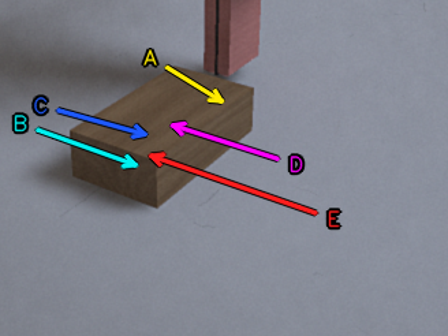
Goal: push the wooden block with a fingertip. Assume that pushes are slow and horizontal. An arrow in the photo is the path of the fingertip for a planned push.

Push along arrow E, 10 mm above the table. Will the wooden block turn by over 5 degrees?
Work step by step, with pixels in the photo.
The push goes from [315, 212] to [151, 155].
In the photo, it goes mostly left.
The center of mass is at [166, 130].
The push's line passes below the center of mass.
Pushing left, below the center of mass, turns it clockwise.
Answer: Yes
